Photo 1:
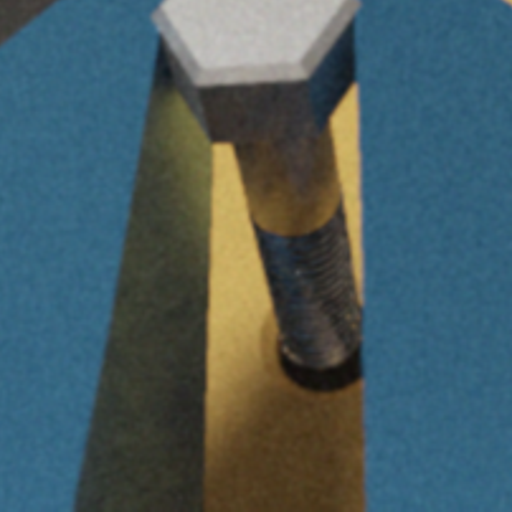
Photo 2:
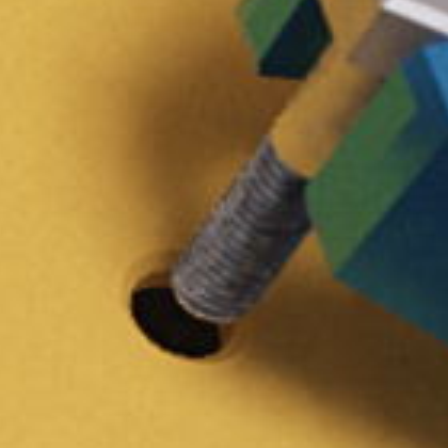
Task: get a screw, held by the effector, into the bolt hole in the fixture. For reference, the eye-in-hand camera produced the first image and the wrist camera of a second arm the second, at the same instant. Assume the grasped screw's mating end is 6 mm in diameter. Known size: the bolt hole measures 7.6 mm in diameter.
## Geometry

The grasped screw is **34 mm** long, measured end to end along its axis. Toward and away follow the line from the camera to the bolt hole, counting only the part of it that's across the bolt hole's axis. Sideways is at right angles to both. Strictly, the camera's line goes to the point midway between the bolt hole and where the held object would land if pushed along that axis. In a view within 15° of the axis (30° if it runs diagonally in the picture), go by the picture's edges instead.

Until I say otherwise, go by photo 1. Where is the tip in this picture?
(321, 330)
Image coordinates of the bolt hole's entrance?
(325, 335)
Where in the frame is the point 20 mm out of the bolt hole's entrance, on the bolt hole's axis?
(292, 176)
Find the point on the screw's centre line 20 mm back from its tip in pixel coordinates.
(288, 165)
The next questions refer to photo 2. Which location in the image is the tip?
(210, 289)
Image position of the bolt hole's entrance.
(187, 305)
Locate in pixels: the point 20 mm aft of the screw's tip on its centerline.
(338, 116)
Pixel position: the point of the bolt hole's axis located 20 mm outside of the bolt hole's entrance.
(310, 138)
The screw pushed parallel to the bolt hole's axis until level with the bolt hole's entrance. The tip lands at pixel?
(197, 306)
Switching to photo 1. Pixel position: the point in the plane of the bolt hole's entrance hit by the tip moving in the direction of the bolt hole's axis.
(325, 345)
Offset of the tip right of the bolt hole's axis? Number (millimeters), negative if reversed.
-0.2
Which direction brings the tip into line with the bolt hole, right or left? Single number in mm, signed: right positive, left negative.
+0.2
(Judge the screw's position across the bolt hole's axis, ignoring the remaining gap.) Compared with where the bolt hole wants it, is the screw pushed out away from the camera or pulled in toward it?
Pulled in
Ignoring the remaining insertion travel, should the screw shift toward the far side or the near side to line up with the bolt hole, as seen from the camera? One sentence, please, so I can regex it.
It should shift toward the far side.
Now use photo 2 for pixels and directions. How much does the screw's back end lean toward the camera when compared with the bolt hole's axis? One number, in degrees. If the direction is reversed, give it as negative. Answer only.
0
